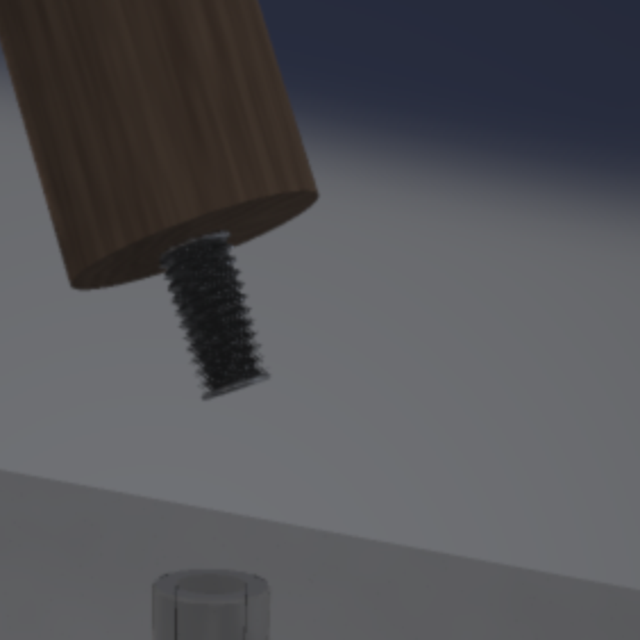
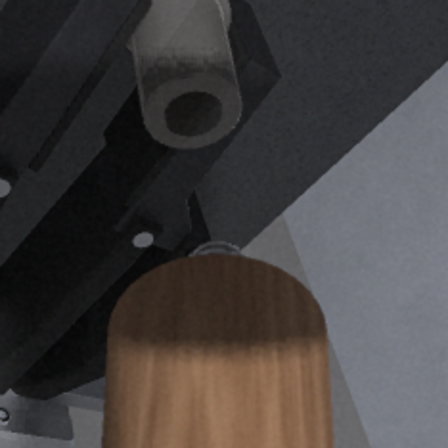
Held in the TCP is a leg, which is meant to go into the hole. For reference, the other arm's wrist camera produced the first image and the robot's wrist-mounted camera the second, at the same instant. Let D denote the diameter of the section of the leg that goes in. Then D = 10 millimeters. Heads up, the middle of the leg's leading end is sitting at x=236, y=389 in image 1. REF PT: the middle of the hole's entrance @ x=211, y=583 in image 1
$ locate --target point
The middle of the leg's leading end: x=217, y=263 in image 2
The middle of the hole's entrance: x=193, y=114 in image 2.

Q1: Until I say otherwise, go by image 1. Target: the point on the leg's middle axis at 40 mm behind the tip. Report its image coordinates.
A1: x=142, y=74
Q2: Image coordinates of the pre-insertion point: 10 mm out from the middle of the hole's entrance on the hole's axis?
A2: x=213, y=515
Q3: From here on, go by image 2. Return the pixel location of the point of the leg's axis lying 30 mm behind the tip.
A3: x=217, y=395
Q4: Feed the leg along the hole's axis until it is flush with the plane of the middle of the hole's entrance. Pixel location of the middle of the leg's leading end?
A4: x=192, y=131
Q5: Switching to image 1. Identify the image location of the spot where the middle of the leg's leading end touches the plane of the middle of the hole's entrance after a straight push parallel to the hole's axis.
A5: x=230, y=590
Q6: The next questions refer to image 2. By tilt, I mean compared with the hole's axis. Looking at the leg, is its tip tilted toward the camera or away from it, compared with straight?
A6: away
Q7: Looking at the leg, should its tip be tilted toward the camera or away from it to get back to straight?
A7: toward
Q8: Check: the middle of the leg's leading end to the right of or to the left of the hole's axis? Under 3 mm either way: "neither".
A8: neither
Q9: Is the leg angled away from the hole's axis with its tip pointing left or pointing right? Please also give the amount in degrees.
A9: right, 7 degrees
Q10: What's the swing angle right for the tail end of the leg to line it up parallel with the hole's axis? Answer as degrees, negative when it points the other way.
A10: +7
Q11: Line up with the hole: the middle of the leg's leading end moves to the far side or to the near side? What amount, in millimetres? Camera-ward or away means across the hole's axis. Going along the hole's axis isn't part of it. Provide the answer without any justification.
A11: near side, 4.0 mm
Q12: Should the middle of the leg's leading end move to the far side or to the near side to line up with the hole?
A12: near side
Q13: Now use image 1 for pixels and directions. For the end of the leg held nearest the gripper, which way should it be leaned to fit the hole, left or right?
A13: right
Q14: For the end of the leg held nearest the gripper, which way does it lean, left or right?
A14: left
